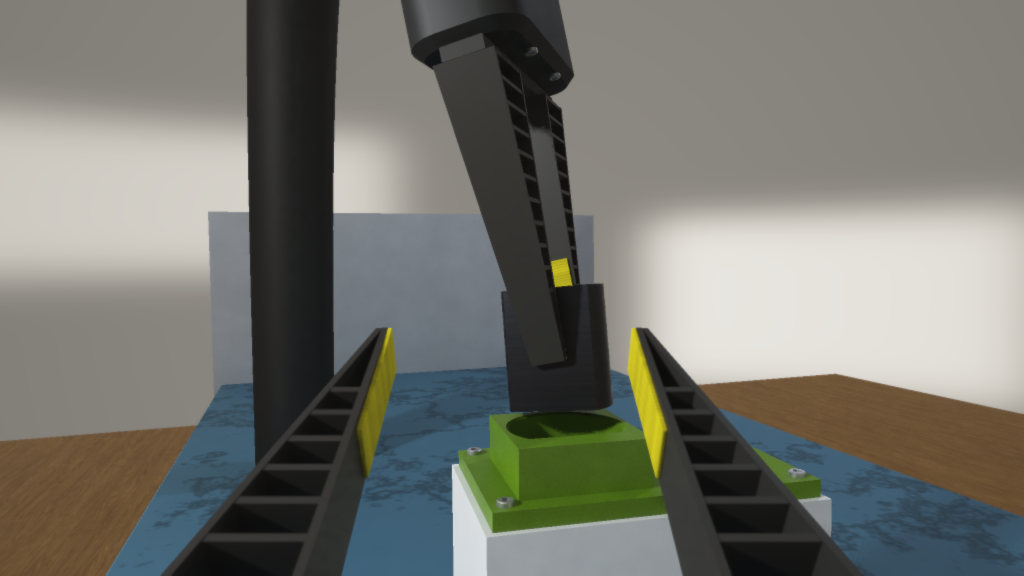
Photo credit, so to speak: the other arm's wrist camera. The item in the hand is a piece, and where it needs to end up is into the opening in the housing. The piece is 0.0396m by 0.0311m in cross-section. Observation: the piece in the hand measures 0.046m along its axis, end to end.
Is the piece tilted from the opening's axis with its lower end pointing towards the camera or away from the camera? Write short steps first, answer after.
Lower end at [561, 406]
10 mm back along its center line: [559, 380]
If it were straight, that would be at [560, 380]
The difference has a component of 0.4 px away from the camera
At about 0.49 px/mm, that's 0.4 / 0.49 = 0.8 mm
Its rear end leans asin(0.8 / 10) = 5° that way, so its lower end points towards the camera
Answer: Towards

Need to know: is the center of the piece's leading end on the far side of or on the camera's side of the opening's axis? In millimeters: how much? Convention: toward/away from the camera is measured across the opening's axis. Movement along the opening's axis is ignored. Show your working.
Lower end at [561, 406], opening at [565, 425]
Gap along the axis ≈ 4.3 mm
Pushed straight in, it lands at [561, 417]
Its miss has a component of 8.5 px away from the camera
Scale that way ≈ 0.67 px/mm
Offset = 8.5 / 0.67 = 12.7 mm
Answer: Far side, 12.7 mm

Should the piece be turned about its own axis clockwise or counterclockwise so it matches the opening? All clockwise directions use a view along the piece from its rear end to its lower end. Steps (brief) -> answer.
Across its lower end, its midline runs from [512, 407] to [612, 404]
Matched to the opening, that would run from [511, 411] to [609, 400]
So it's rolled about 32° clockwise
Answer: Counterclockwise

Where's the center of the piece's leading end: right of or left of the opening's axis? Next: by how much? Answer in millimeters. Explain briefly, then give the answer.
Lower end at [561, 406], opening at [565, 425]
Gap along the axis ≈ 4.3 mm
Pushed straight in, it lands at [561, 417]
Its miss has a component of 4.4 px left
Scale that way ≈ 2.68 px/mm
Offset = 4.4 / 2.68 = 1.6 mm
Answer: Left, 1.6 mm

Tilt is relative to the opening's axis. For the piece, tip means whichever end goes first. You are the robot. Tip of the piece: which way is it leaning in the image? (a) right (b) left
a

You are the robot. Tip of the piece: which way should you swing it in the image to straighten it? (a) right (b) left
b

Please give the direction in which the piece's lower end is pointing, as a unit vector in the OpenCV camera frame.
[0.08, 1.00, -0.03]

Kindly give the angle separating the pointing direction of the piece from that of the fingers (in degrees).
7°

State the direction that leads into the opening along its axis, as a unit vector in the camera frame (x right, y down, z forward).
[0.01, 1.00, 0.05]
